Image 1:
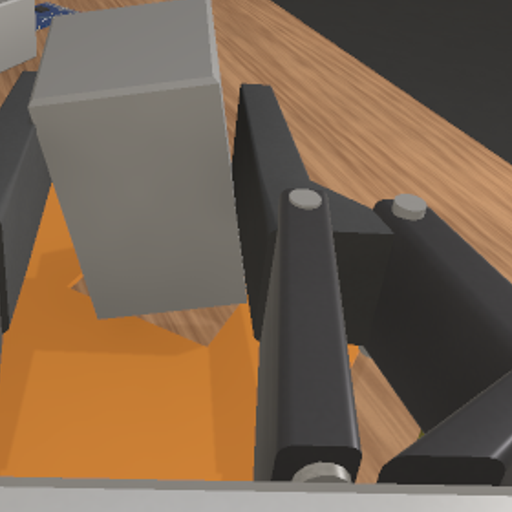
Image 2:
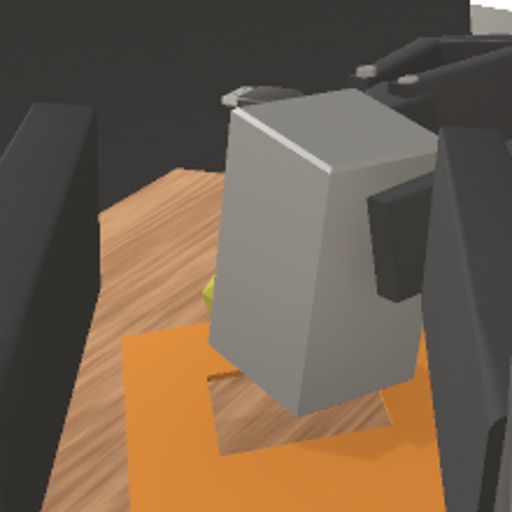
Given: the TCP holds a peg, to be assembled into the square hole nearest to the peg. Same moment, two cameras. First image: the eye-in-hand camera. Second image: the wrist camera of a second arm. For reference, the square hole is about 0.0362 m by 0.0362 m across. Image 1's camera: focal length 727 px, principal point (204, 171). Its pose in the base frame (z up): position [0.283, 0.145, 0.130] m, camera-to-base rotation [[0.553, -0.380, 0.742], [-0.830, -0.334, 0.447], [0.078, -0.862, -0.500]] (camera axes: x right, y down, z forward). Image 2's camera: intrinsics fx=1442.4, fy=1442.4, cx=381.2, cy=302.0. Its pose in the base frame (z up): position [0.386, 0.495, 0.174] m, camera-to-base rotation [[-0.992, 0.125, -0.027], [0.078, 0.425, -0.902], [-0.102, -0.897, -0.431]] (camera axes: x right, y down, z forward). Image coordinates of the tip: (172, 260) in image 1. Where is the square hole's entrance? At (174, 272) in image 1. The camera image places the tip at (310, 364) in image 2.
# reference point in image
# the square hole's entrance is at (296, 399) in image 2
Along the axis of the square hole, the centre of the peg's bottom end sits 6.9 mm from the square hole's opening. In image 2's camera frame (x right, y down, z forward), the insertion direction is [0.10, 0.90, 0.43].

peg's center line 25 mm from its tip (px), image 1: (154, 175)
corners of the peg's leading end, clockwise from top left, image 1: (111, 223), (233, 208), (243, 303), (103, 318)
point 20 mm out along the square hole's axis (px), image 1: (179, 201)
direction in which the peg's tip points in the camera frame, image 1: [0.12, 0.77, 0.62]
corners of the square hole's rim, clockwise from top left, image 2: (206, 375), (363, 348), (393, 424), (220, 456)
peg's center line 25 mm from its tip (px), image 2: (324, 263)
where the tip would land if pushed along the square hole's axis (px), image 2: (314, 392)
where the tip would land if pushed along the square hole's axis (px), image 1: (170, 283)

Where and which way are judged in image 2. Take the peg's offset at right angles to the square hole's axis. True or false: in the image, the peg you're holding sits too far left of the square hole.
False

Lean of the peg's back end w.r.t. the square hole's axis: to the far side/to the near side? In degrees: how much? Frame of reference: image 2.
5 deg to the near side

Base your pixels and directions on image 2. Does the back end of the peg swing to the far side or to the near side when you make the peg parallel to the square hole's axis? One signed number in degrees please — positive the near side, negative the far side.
-5

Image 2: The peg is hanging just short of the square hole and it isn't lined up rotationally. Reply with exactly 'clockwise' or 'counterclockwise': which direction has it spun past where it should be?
counterclockwise

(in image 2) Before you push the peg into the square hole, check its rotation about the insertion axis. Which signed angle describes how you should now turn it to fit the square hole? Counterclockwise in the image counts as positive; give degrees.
-30°

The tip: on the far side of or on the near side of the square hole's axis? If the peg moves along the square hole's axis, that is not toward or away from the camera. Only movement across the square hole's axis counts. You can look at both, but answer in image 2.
far side

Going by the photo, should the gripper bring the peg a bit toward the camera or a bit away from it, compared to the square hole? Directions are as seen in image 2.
A bit toward the camera, 2 mm.

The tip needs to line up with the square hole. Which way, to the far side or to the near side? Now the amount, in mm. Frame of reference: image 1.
4 mm to the far side

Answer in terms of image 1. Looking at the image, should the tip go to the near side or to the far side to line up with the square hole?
far side

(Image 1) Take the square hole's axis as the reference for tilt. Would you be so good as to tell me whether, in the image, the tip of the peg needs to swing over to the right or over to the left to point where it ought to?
It needs to swing 11° over to the left.

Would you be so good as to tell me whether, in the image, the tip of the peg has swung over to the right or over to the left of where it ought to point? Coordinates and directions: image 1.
It has swung 11° over to the right.
